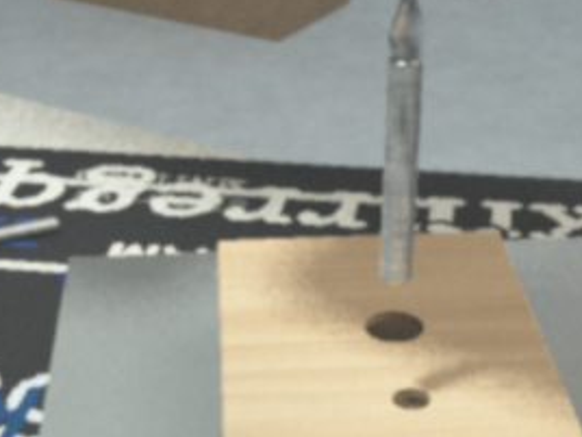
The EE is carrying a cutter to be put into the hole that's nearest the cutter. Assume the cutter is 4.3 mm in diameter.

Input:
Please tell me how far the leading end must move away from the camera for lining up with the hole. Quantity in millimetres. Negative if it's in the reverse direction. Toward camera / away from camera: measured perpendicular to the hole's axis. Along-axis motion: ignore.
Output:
-1.3
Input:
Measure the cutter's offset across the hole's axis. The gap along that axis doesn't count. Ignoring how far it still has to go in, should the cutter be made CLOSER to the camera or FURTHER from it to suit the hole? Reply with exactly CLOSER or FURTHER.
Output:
CLOSER
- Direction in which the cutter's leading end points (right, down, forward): [-0.01, 0.83, 0.55]
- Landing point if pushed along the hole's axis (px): (391, 392)
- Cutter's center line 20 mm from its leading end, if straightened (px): (401, 136)
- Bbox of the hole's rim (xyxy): [391, 387, 430, 409]
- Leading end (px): (395, 278)
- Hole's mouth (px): (411, 398)
